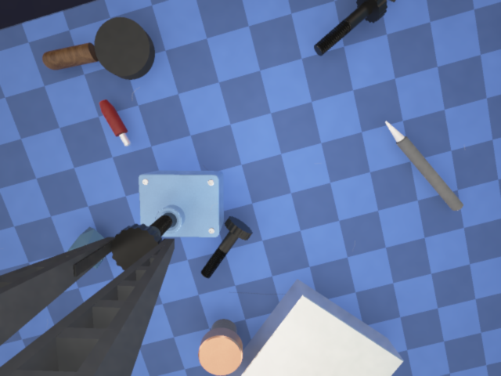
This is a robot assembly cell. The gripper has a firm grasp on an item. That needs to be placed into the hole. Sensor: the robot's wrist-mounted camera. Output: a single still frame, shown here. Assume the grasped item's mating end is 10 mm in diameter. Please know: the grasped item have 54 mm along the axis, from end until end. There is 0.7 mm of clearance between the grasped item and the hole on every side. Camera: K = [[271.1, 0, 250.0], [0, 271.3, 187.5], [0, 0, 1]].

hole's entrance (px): (168, 220)
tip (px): (165, 221)
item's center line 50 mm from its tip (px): (138, 247)
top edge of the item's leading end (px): (165, 214)
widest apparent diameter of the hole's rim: 16 px
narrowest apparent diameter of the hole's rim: 15 px
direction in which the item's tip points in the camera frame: [-0.03, -0.14, 0.99]
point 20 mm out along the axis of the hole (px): (158, 229)
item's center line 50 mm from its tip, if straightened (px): (134, 247)
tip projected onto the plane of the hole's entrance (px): (167, 220)
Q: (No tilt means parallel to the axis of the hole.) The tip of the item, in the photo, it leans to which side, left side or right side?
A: left
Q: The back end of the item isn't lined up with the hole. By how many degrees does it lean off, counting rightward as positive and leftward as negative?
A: +2°
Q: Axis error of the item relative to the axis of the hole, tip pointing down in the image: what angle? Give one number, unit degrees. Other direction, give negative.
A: 0
